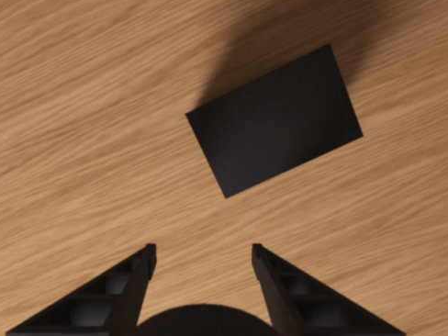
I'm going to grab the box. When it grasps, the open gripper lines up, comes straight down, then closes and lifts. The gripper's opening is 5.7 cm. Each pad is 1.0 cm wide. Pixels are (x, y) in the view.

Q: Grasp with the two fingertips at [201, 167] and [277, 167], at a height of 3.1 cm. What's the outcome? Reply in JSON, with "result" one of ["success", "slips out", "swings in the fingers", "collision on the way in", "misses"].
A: {"result": "collision on the way in"}
